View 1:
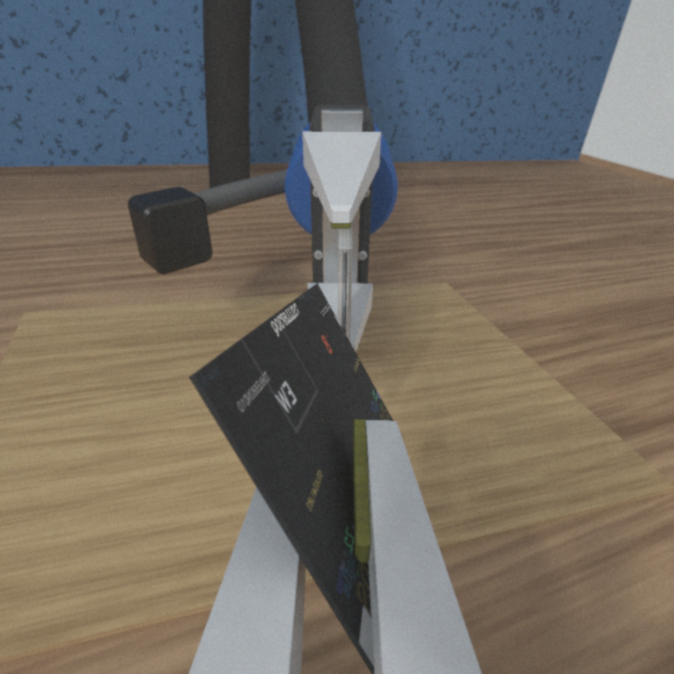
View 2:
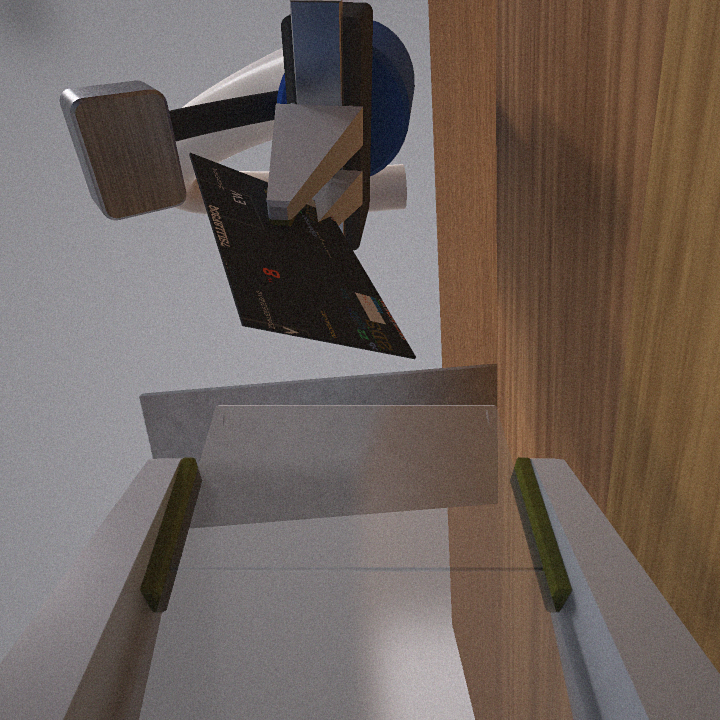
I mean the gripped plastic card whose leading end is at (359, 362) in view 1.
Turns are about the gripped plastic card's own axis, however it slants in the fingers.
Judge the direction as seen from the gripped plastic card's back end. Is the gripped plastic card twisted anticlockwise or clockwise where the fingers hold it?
anticlockwise
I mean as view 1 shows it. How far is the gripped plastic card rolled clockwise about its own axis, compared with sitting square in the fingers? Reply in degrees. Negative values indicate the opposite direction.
-30
